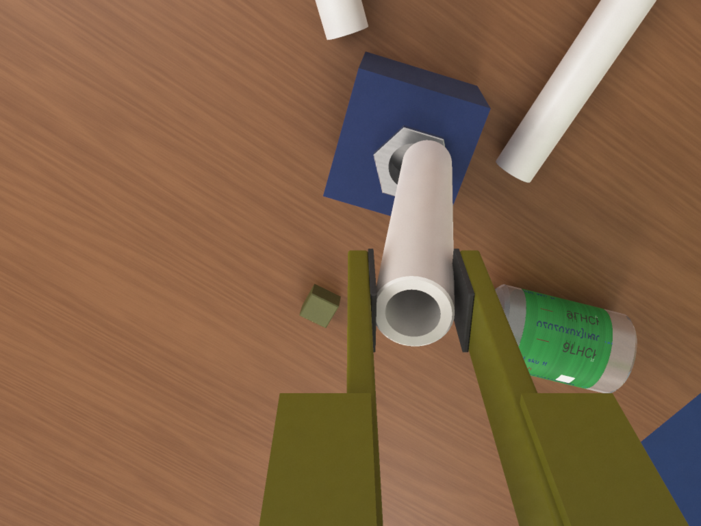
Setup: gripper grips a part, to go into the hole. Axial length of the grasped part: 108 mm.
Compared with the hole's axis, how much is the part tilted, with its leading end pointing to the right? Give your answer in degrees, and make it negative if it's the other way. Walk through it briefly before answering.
Leading end at [426, 164]
50 mm back along its center line: [422, 214]
If it were straight, that would be at [432, 212]
The difference has a component of 10.5 px to the left
At about 3.23 px/mm, that's 10.5 / 3.23 = 3.3 mm
Its back end leans asin(3.3 / 50) = 4° that way, so its leading end points to the right
So: 4
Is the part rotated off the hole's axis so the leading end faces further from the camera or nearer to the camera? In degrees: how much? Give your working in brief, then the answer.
If it were straight, the part would be seen about 17° from end-on
It's seen about 18° from end-on
Its back end leans 18 - 17 = 1° further from the camera, so its leading end points nearer to the camera
So: 1° nearer
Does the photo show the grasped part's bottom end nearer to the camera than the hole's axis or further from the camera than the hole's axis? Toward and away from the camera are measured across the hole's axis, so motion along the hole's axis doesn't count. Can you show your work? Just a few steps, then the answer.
Leading end at [426, 164], hole at [412, 166]
Gap along the axis ≈ 11.5 mm
Pushed straight in, it lands at [425, 155]
Its miss has a component of 9.9 px nearer to the camera
Scale that way ≈ 2.4 px/mm
Offset = 9.9 / 2.4 = 4.1 mm
So: Nearer
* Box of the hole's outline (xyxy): [388, 143, 436, 189]
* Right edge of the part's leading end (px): [451, 162]
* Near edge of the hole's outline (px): [410, 143]
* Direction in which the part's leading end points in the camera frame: [0.14, -0.46, 0.88]
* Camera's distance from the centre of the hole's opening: 25.1 cm
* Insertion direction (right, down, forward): [0.08, -0.44, 0.89]
